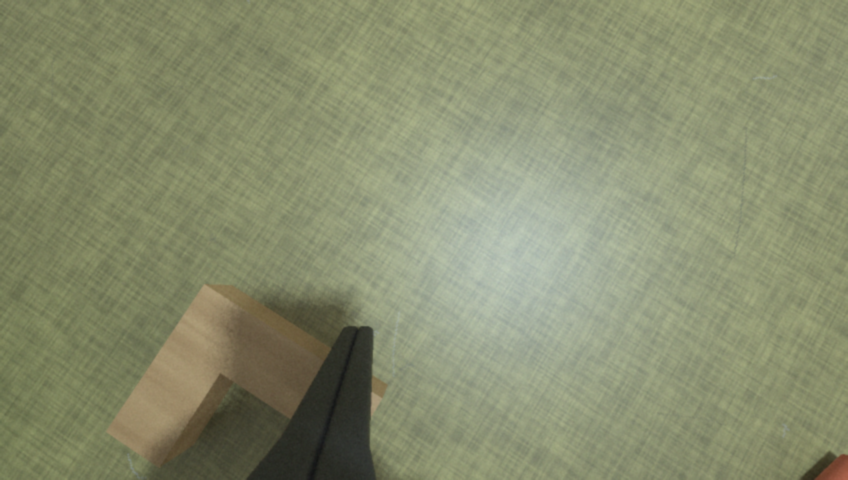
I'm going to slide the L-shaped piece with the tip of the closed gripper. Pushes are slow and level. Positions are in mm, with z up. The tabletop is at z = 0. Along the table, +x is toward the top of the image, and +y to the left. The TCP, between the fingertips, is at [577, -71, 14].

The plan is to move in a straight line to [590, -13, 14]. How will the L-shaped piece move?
It slides, and turns counterclockwise by about 10° (seen from above).

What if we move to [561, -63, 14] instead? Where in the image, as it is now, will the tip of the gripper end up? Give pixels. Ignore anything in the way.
[335, 375]
